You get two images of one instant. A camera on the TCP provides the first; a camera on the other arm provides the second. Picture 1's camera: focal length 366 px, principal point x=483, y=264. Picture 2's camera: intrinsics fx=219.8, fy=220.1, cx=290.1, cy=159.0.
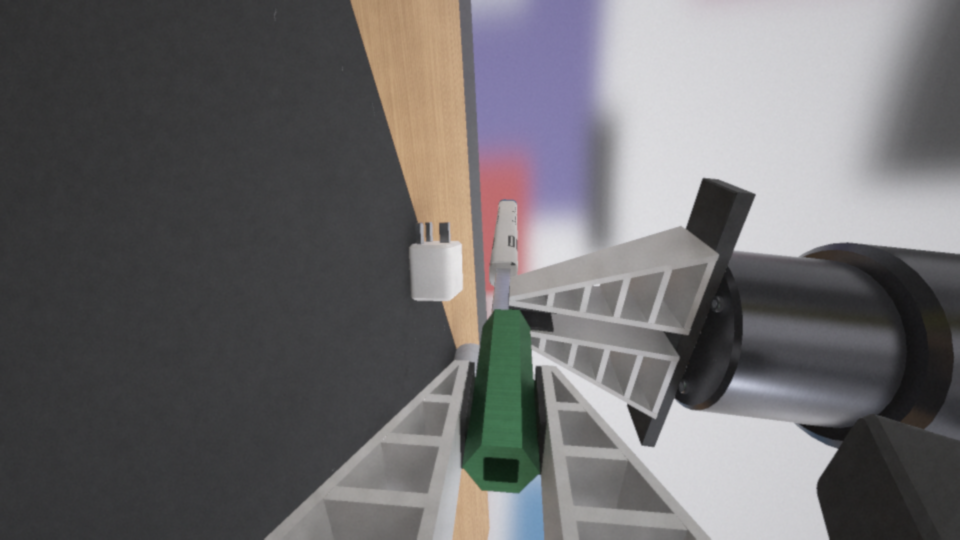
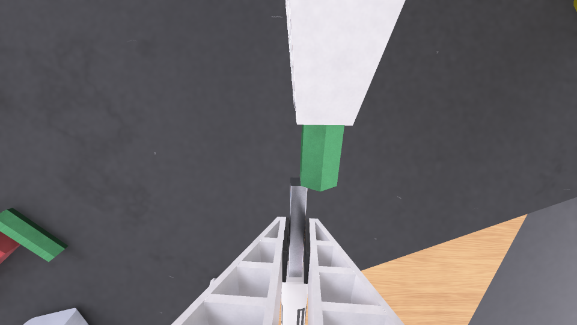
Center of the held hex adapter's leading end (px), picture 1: x=506, y=326
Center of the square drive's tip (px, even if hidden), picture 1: x=498, y=341
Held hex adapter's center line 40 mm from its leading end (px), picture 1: x=502, y=435
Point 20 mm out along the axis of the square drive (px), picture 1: x=495, y=386
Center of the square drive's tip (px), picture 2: x=298, y=181
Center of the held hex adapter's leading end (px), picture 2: x=317, y=181
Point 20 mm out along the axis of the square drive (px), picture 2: x=300, y=130
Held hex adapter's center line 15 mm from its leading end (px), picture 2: x=320, y=143
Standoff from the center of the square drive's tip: 1.5 mm
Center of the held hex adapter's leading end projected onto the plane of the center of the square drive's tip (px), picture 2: x=317, y=184
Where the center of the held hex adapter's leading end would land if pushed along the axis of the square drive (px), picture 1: x=506, y=324
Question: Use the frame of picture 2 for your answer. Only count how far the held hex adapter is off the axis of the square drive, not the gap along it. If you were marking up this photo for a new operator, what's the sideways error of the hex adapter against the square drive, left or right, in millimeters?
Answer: Right, 7.0 mm
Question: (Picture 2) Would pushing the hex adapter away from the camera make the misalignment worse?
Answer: No
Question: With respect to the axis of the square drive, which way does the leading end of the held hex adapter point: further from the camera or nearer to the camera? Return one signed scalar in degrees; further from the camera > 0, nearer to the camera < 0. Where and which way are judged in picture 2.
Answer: 0
